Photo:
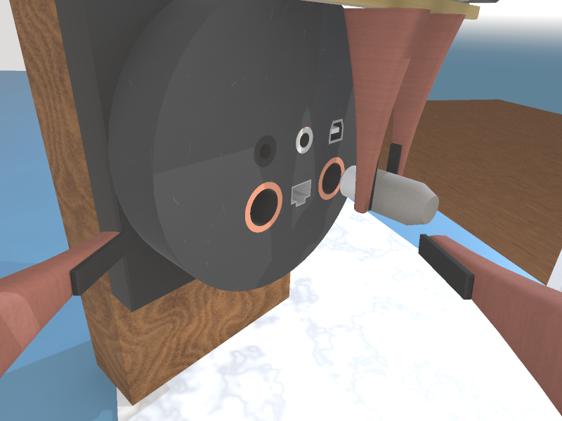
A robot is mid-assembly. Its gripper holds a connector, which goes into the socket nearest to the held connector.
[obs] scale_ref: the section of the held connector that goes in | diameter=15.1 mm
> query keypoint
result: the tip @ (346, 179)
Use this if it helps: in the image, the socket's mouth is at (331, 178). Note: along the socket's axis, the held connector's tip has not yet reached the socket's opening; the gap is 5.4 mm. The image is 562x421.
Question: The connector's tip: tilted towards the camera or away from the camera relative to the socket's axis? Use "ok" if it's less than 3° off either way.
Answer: Away
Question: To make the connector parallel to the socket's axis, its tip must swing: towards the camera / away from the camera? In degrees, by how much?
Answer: Towards, 5°
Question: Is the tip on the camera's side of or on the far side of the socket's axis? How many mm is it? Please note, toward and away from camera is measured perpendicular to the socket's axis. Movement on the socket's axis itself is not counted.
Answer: Far side, 4 mm
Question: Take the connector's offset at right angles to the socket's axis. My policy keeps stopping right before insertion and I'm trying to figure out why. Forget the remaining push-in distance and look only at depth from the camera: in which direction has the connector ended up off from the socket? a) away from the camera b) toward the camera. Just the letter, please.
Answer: a
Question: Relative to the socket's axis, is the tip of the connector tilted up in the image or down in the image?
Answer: Up
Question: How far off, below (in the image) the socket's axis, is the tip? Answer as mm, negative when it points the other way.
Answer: -2
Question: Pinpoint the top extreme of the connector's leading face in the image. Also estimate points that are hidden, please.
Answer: (350, 169)
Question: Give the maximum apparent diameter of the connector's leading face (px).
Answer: 22 px
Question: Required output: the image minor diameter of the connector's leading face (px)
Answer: 13 px
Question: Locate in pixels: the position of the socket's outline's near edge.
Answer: (323, 176)
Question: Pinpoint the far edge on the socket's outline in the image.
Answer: (339, 181)
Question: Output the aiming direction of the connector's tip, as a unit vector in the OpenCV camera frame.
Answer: [-0.67, -0.34, 0.66]
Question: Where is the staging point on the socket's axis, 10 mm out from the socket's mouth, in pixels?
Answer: (349, 184)
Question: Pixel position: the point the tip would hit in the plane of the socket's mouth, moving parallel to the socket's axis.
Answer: (337, 176)
